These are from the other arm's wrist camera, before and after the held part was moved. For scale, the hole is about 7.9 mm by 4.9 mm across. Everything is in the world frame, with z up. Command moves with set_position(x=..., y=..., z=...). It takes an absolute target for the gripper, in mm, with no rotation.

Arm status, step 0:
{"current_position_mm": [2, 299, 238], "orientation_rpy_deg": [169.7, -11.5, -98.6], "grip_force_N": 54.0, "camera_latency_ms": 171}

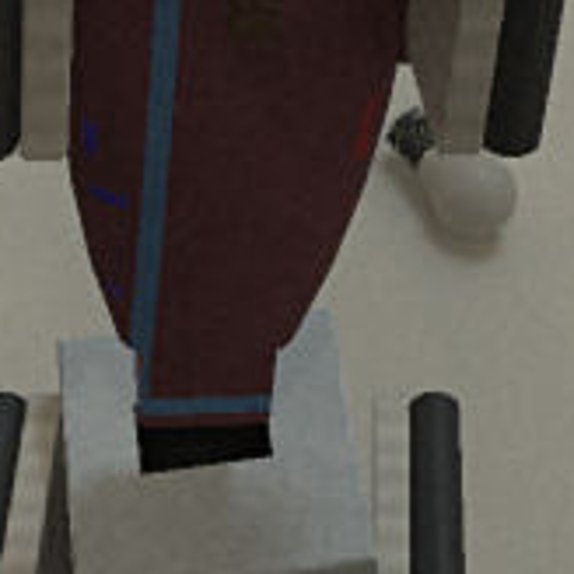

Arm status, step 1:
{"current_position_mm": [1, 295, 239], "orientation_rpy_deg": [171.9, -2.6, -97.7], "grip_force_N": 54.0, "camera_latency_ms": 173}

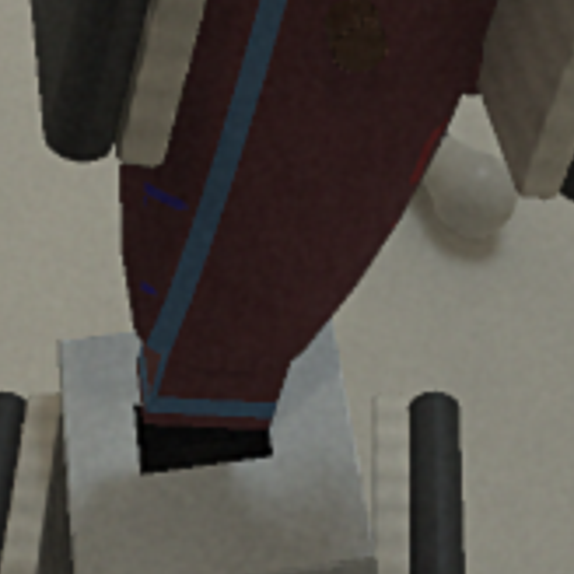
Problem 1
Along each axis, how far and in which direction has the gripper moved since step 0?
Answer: [-1, -4, 1]
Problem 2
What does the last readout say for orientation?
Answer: [171.9, -2.6, -97.7]
